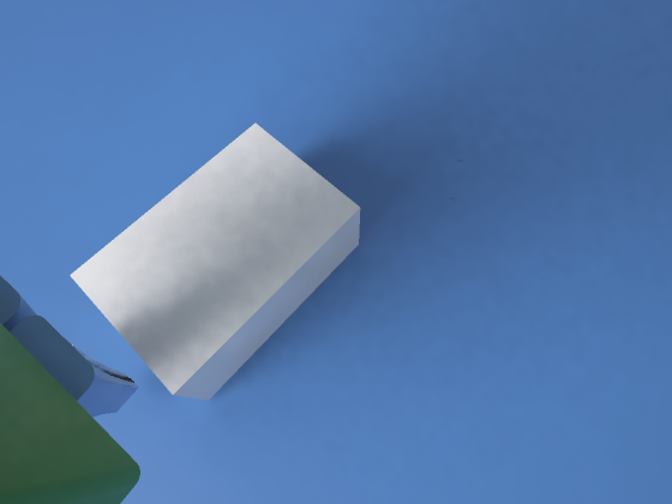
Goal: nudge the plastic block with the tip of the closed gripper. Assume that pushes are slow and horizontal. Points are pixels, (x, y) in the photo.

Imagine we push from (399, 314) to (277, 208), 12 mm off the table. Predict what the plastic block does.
It slides, and turns counterclockwise by about 35° (seen from above).
